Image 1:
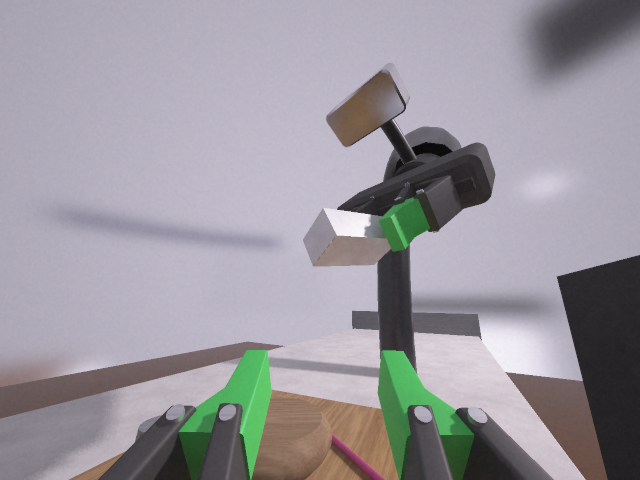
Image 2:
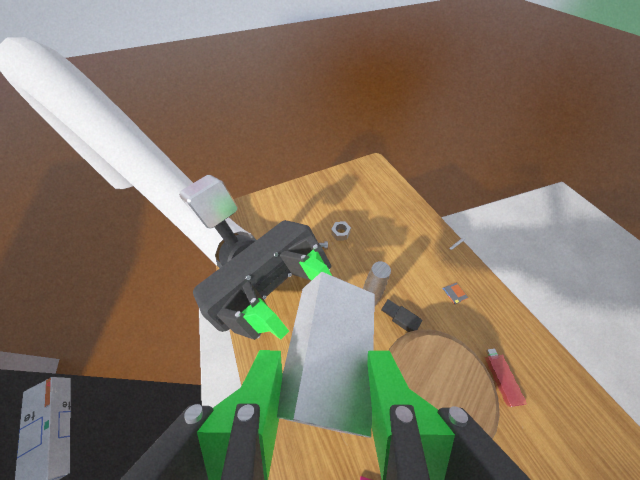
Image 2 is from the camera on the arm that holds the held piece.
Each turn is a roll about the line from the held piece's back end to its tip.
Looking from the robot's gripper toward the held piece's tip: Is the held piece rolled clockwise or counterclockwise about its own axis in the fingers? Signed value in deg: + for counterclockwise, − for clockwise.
-28.0

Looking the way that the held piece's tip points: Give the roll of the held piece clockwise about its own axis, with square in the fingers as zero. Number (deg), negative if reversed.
28.0

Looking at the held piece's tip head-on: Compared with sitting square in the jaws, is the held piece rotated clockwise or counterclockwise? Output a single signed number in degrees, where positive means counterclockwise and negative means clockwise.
28.0

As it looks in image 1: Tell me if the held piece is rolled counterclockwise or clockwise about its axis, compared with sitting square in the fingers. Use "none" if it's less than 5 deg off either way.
counterclockwise
